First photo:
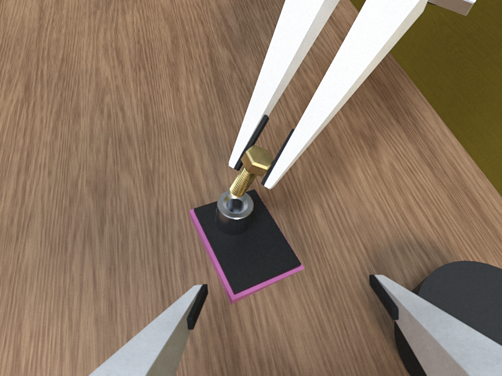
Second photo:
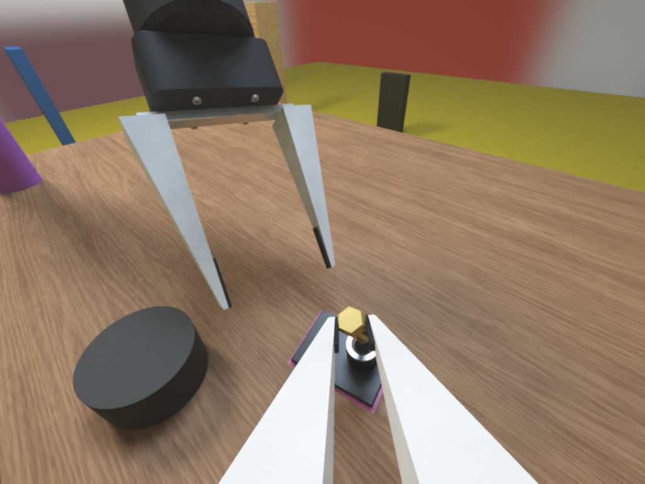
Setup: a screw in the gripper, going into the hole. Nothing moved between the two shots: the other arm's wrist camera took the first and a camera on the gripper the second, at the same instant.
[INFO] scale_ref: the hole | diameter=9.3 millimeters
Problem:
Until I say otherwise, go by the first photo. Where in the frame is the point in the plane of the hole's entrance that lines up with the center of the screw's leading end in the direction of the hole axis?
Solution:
(234, 202)
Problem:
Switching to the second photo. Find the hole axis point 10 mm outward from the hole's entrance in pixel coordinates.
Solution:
(362, 335)
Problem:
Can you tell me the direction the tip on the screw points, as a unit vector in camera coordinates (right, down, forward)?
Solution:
[0.34, 0.53, 0.78]
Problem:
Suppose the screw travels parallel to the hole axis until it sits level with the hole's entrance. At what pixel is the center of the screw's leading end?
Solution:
(363, 343)
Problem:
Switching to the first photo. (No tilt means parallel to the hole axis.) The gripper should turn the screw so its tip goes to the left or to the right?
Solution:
So the tip goes to the right.
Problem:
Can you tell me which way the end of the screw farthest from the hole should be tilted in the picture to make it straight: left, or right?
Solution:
Left
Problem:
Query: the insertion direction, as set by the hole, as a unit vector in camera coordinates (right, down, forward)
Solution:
[-0.13, 0.62, 0.77]
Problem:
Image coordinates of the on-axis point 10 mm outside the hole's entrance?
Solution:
(237, 191)
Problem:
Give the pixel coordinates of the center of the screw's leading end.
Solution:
(236, 191)
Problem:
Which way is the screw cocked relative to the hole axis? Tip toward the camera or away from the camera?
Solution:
Toward
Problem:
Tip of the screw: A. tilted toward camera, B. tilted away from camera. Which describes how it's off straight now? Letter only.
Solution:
A
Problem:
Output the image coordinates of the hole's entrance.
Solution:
(235, 203)
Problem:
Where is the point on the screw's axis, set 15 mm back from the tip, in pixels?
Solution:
(248, 173)
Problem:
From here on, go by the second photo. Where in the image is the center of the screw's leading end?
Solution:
(363, 336)
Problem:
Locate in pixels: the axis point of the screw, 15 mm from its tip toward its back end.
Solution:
(357, 327)
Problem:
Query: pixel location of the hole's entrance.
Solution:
(362, 344)
